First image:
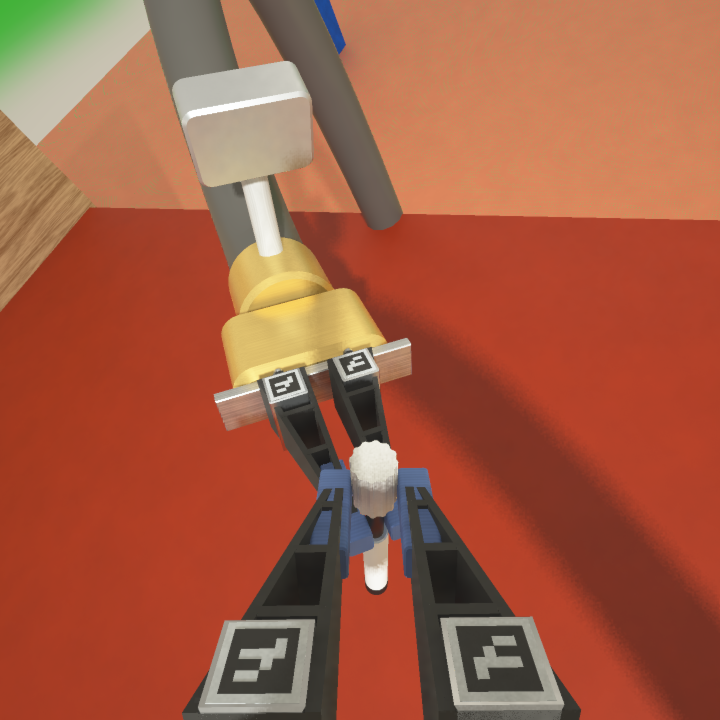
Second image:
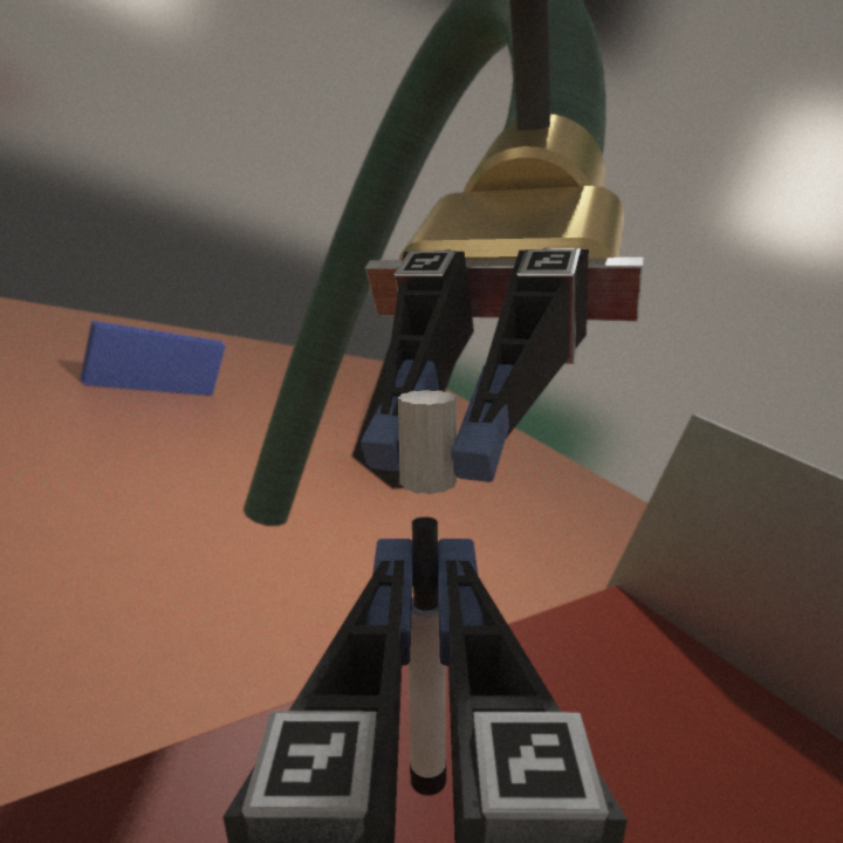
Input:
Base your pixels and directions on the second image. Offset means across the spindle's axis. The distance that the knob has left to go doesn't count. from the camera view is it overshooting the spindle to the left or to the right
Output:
to the right

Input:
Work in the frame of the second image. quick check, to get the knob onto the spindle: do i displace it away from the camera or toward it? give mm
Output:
toward the camera, 3.3 mm

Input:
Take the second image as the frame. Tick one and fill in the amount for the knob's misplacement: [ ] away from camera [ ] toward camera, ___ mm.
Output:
Away from camera, 3.3 mm

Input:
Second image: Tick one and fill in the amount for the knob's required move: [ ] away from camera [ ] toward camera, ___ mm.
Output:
Toward camera, 3.3 mm
